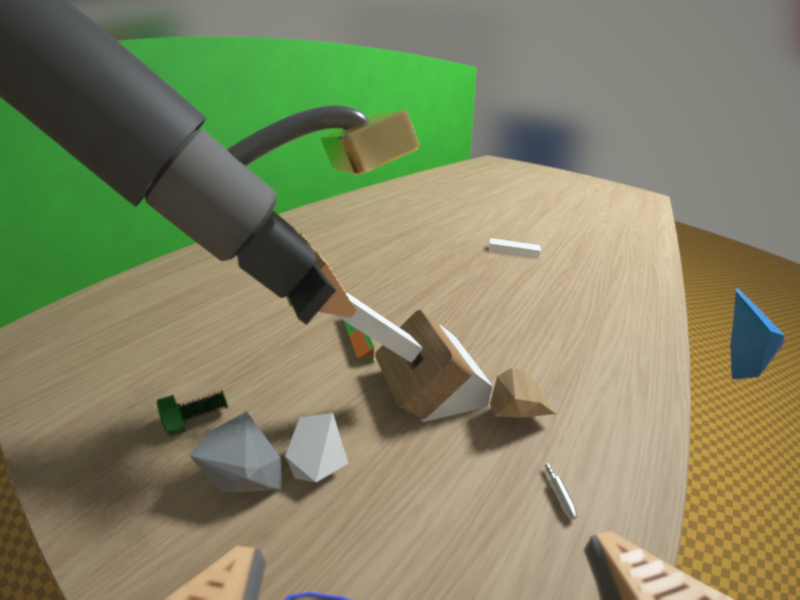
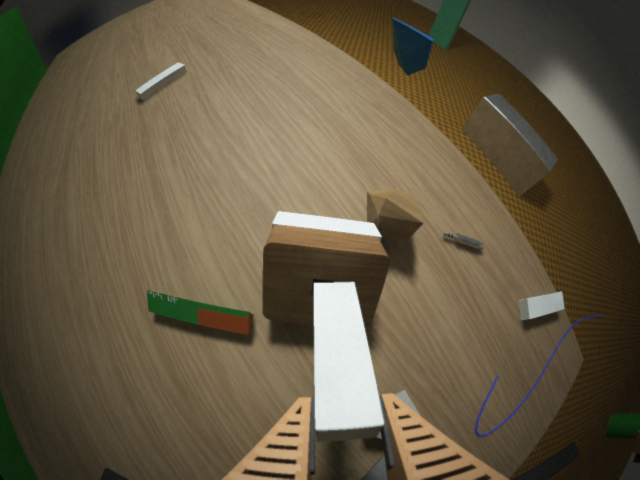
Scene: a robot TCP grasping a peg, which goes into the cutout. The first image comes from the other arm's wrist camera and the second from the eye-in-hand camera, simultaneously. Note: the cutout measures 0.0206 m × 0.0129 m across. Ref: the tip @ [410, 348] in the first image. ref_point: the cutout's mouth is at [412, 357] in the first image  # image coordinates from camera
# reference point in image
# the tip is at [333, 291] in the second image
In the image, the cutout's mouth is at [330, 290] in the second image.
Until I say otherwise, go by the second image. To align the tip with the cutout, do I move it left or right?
Left
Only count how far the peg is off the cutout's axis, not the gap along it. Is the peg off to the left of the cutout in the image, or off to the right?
It's off to the right.
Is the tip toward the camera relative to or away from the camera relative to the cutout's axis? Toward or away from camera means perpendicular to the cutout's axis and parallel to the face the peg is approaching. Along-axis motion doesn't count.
Toward
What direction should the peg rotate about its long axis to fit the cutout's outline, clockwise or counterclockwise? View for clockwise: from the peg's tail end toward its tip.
Clockwise
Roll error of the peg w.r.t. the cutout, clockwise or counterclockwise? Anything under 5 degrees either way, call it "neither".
Counterclockwise
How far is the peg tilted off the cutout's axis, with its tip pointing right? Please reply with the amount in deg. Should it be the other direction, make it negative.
-1
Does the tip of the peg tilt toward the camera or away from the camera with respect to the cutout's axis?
Toward
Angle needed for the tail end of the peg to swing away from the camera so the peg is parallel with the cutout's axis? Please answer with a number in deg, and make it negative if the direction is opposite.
-2
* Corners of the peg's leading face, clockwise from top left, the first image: [410, 335], [422, 348], [411, 362], [399, 349]
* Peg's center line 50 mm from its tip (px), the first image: [359, 315]
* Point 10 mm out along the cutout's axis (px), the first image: [403, 351]
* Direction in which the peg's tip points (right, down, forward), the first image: [0.68, 0.50, 0.54]
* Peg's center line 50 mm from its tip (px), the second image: [342, 373]
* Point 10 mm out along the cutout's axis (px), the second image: [331, 301]
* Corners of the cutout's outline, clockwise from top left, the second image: [313, 278], [350, 282], [346, 301], [310, 297]
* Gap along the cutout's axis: 7.7 mm
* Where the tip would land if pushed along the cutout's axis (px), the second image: [333, 283]
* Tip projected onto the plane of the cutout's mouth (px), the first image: [417, 353]
